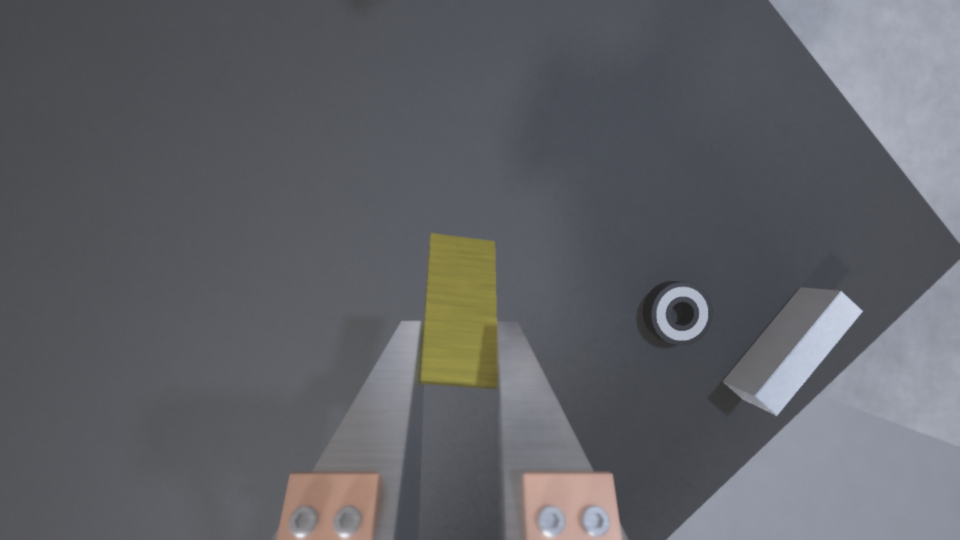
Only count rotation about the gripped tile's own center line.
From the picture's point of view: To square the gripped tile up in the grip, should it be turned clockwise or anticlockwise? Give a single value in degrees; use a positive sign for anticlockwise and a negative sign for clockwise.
12
